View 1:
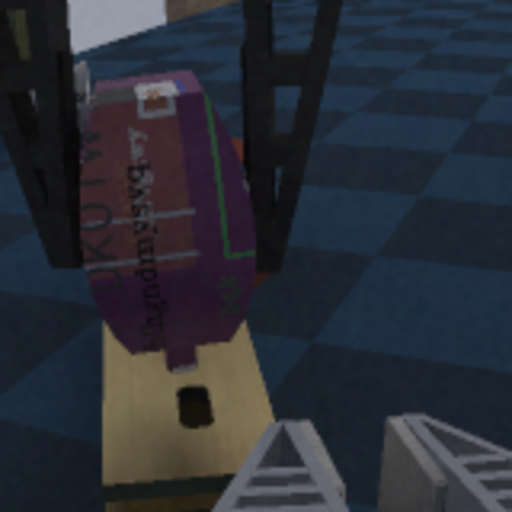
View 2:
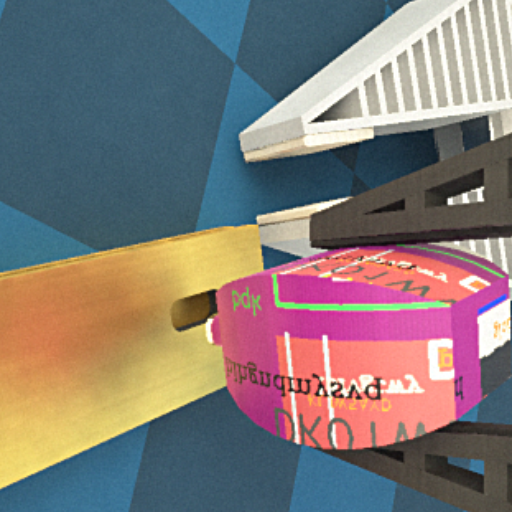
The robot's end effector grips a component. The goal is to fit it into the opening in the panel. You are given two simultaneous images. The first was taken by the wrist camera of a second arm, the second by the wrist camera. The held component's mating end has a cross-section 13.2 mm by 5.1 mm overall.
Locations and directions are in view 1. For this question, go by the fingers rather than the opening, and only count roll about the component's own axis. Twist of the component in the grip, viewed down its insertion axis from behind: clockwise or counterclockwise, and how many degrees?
Counterclockwise 15°
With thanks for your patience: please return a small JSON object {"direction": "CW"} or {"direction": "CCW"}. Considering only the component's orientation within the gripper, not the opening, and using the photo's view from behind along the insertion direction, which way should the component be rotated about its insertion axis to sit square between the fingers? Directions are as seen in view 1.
{"direction": "CW"}
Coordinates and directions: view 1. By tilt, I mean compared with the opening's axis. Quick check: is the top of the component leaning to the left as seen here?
Yes.
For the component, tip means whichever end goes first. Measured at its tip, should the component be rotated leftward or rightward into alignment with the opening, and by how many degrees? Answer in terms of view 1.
Leftward, 2°
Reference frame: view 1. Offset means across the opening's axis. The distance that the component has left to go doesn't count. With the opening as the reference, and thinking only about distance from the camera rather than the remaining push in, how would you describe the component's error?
Further from the camera than the target
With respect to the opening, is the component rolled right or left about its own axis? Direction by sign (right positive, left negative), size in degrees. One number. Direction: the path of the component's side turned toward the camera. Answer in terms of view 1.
1
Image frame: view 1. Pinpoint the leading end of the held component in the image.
[180, 355]
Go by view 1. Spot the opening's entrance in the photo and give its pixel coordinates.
[194, 406]
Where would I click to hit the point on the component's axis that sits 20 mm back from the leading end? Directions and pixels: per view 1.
[166, 240]
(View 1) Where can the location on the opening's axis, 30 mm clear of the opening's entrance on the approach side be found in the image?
[183, 237]
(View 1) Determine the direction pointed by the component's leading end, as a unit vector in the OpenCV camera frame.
[0.13, 0.93, 0.35]
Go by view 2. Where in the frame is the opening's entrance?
[197, 309]
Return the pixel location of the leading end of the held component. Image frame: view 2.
[231, 322]
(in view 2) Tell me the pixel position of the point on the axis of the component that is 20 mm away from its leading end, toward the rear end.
[331, 331]
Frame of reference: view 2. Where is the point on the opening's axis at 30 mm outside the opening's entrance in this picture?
[343, 311]
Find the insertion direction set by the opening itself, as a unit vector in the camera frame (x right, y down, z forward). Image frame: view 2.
[-0.80, -0.02, 0.60]
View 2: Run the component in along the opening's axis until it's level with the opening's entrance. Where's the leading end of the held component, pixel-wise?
[192, 321]
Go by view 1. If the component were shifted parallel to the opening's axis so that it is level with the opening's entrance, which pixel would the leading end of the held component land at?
[183, 401]
